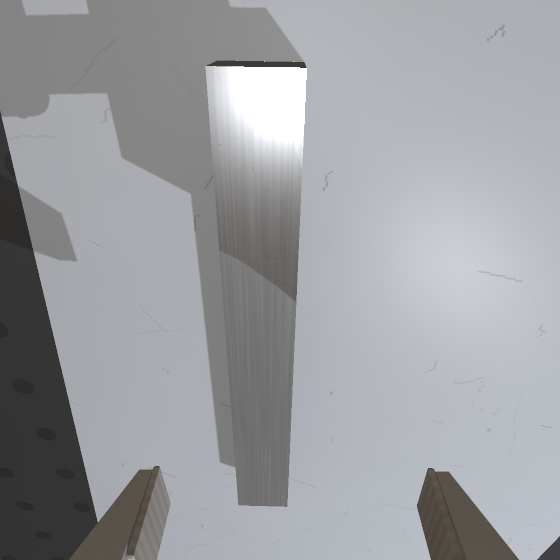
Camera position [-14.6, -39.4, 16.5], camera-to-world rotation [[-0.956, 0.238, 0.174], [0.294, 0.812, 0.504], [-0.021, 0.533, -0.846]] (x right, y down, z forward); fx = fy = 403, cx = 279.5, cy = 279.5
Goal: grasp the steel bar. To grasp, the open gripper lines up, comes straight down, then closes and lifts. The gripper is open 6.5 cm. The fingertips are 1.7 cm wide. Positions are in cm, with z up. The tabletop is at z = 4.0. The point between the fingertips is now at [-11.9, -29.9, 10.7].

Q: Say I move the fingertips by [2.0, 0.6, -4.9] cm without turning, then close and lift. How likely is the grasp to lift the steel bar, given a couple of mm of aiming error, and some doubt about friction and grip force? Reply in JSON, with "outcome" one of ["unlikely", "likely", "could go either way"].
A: {"outcome": "could go either way"}

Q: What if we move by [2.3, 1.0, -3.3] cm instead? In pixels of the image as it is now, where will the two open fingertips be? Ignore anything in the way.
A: [142, 420] and [329, 420]

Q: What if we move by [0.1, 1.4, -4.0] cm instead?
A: [207, 399] and [390, 399]

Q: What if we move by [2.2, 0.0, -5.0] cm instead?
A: [146, 364] and [322, 364]

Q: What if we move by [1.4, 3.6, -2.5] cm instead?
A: [193, 479] and [375, 481]

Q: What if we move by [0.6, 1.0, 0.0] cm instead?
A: [161, 509] and [402, 511]

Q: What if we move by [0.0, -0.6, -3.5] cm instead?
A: [186, 369] and [388, 369]
